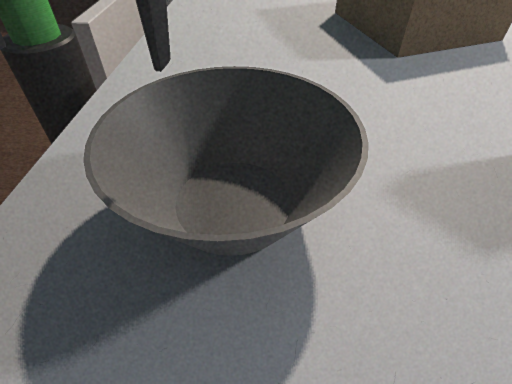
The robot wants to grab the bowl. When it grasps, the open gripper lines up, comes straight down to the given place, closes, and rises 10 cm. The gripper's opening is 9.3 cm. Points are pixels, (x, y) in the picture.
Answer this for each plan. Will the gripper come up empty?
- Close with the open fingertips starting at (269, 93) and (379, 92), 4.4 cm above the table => Yes.
